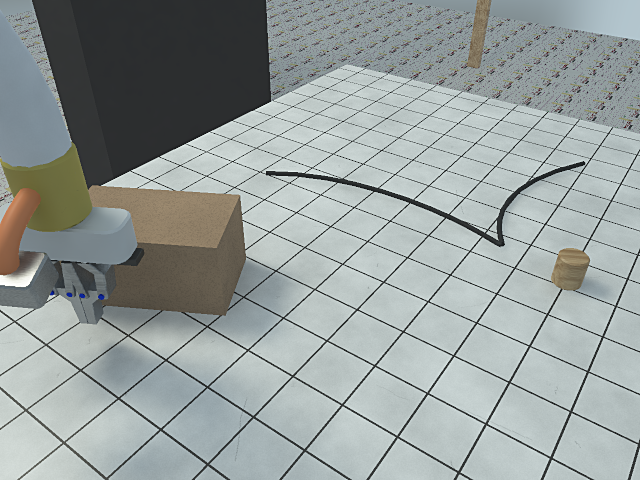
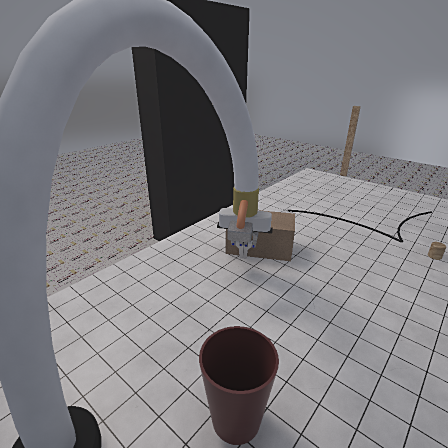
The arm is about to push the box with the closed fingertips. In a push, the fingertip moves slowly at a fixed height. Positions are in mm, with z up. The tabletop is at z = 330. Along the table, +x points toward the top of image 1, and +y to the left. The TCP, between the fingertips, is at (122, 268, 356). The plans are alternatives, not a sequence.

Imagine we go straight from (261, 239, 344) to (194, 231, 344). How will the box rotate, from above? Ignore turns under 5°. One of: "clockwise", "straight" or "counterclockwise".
straight

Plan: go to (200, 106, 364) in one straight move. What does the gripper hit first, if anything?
The box

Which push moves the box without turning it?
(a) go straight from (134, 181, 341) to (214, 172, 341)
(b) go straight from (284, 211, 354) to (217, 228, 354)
(b)

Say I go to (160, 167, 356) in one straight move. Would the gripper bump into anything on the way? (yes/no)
yes
